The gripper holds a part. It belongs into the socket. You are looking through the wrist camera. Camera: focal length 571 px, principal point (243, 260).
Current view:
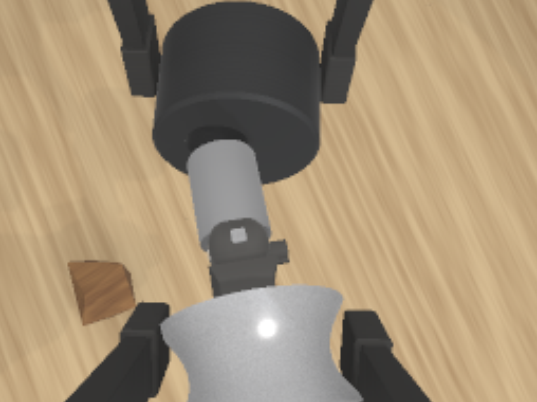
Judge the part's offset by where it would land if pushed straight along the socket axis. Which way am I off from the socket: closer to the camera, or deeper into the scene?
Closer to the camera.

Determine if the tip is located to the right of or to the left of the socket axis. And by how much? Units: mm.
right, 1.2 mm

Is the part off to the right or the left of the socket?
It's off to the right.

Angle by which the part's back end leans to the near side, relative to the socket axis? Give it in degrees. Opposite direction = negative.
+1

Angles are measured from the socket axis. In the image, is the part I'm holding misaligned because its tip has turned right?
No

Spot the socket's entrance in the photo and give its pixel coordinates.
(217, 144)

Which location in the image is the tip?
(220, 158)

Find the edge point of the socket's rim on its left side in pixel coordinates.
(185, 141)

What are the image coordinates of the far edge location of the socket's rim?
(216, 160)

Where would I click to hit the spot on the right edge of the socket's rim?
(249, 146)

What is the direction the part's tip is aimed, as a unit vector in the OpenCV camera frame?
[-0.18, -0.92, 0.36]

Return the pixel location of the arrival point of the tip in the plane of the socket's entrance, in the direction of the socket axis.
(223, 111)

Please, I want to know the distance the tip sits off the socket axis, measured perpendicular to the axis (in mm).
17.8 mm
